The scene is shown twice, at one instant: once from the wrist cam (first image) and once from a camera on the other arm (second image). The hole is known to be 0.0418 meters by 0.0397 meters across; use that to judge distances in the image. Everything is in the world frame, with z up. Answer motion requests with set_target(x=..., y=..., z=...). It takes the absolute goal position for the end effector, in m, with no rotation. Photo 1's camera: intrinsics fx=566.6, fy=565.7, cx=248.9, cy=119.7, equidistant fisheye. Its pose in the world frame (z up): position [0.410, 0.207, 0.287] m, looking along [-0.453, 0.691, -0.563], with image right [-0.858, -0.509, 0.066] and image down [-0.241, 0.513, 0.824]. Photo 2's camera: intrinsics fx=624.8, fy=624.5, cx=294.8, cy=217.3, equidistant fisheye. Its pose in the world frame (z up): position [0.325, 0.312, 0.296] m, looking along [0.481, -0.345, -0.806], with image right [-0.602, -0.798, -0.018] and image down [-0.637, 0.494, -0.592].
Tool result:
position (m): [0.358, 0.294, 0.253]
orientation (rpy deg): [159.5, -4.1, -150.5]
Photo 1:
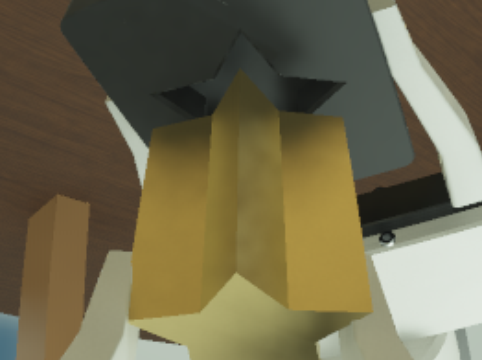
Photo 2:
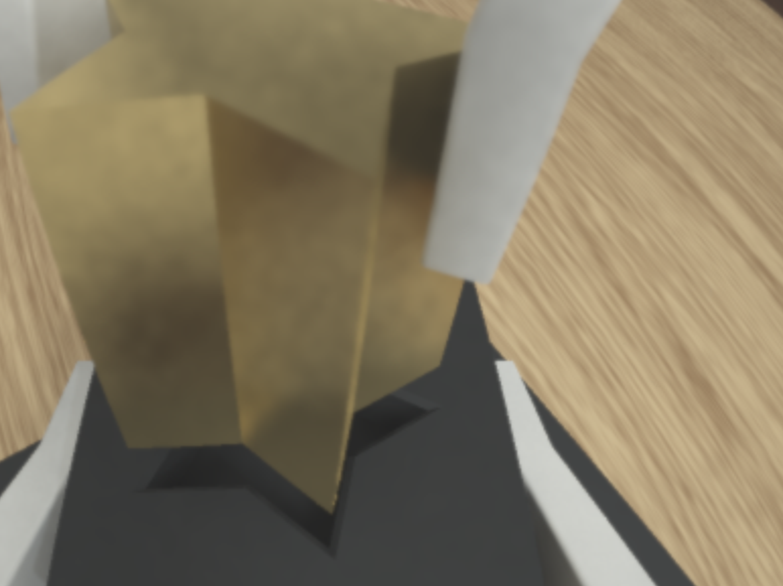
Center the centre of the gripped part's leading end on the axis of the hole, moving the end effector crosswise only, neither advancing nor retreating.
set_target(x=0.358, y=0.294, z=0.253)
